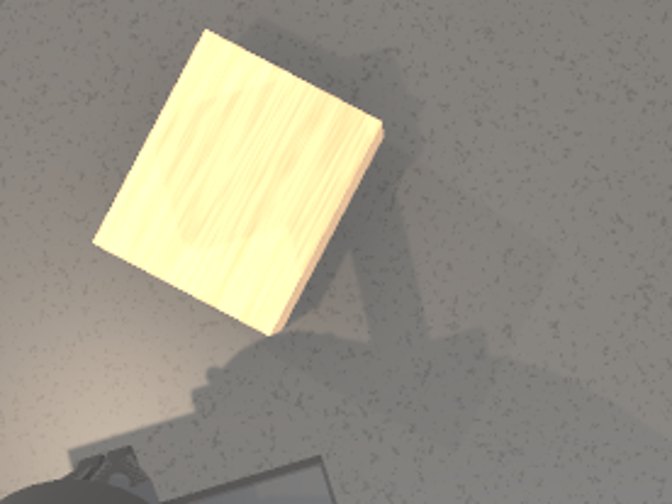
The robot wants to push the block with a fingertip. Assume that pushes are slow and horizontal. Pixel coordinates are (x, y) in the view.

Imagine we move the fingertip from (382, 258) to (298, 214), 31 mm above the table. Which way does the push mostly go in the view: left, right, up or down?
left

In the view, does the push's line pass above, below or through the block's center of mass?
Through it

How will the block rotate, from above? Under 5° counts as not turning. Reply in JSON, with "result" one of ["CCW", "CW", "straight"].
{"result": "straight"}
